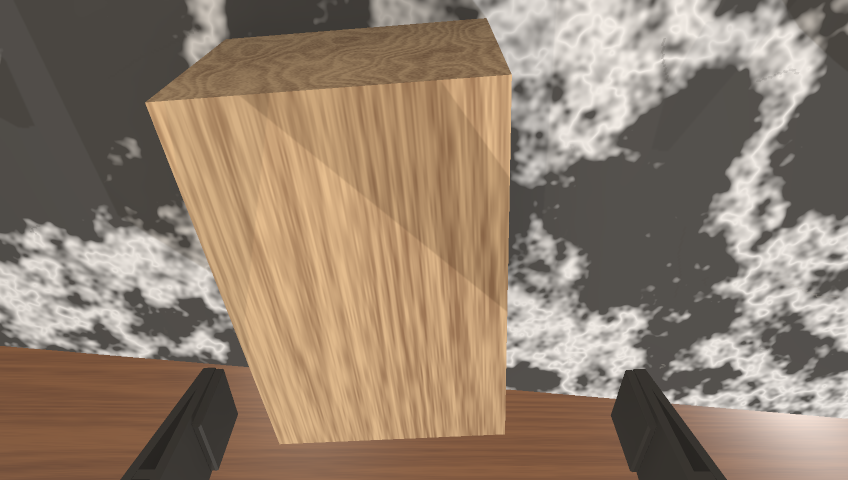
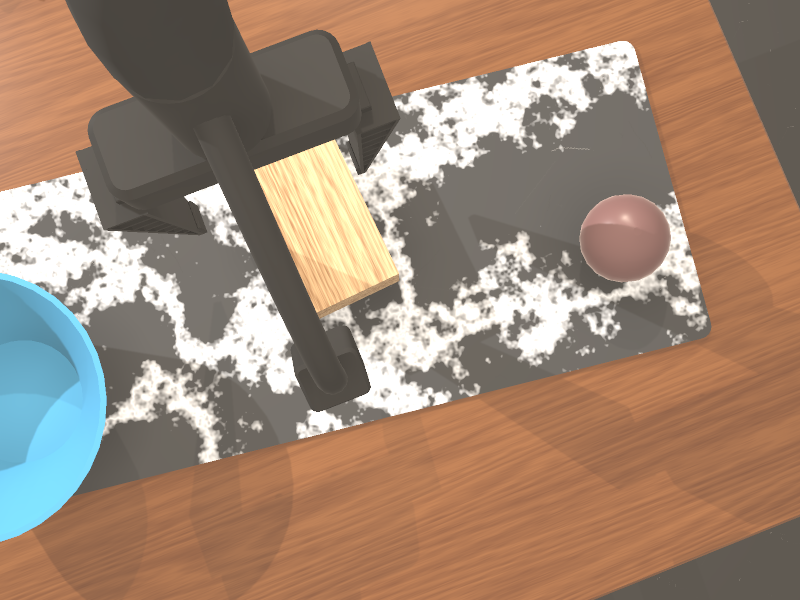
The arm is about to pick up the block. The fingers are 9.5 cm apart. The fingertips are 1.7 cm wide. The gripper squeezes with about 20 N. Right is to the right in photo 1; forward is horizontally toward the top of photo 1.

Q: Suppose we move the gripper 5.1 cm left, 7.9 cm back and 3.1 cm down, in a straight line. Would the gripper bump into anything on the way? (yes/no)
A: no

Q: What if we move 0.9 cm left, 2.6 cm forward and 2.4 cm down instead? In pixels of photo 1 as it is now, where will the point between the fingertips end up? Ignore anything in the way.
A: [389, 250]

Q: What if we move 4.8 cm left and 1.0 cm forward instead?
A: [222, 363]

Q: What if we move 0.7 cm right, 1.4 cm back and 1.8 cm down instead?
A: [447, 374]

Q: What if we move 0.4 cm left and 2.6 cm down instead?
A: [411, 319]
